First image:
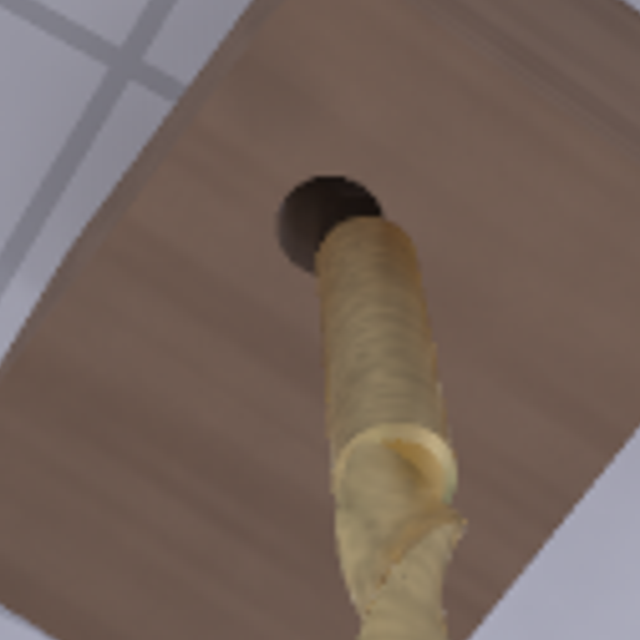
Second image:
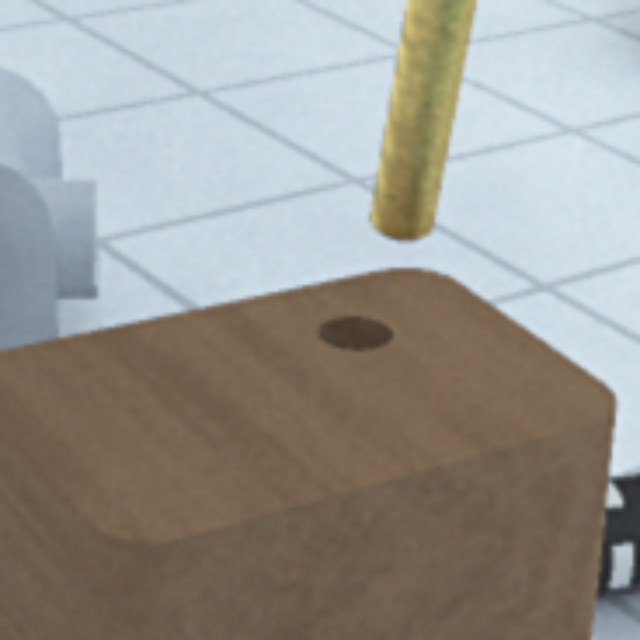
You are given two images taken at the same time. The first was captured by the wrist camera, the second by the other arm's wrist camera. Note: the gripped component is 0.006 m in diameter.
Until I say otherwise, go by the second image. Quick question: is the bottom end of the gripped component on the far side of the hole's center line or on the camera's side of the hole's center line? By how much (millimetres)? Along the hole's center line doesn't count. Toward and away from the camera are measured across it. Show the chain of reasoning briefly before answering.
The second image: leading end at (400, 228), hole at (355, 333)
The first image: leading end at (366, 259), hole at (330, 226)
Let g be the gap along the axis, d the offset away from the second image's camera, and s the offset to the right in the second image
s ≈ 3.7 mm
In the second image it looks 9.7 mm out along the axis: 0.9 g + 0.45 d = 9.7
In the first image it looks 1.3 mm out along the axis: 0.35 g - 0.73 d - 0.58 s = 1.3
Solving: g = 10.6 mm, d = 0.4 mm
=> Far side, 0.4 mm
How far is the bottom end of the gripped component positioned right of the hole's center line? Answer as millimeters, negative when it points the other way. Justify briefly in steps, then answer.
Leading end at (400, 228), hole at (355, 333)
Gap along the axis ≈ 10.6 mm
Pushed straight in, it lands at (395, 333)
Its miss has a component of 39.5 px right
Scale that way ≈ 10.7 px/mm
Offset = 39.5 / 10.7 = 3.7 mm
=> 3.7
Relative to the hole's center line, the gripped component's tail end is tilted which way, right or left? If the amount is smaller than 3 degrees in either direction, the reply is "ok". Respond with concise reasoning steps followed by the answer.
Leading end at (400, 228)
20 mm back along its center line: (437, 25)
If it were straight, that would be at (410, 17)
The difference has a component of 27.0 px right
At about 11.58 px/mm, that's 27.0 / 11.58 = 2.3 mm
Its tail end leans asin(2.3 / 20) = 7° that way, so its leading end points left
=> Right
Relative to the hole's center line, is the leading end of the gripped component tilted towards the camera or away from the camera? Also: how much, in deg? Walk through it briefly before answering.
If it were straight, the gripped component would be seen about 67° from end-on
It's seen about 63° from end-on
Its tail end leans 67 - 63 = 4° towards the camera, so its leading end points away from the camera
=> Away, 4 degrees
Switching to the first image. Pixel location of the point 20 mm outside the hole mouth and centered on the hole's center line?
(294, 348)
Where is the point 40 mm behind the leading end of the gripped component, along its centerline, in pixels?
(410, 604)
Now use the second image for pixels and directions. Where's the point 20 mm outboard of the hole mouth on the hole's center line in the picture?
(363, 132)
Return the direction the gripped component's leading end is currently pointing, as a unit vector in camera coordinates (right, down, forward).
[-0.20, 0.83, 0.52]
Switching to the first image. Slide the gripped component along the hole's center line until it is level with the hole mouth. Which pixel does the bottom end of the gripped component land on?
(381, 201)
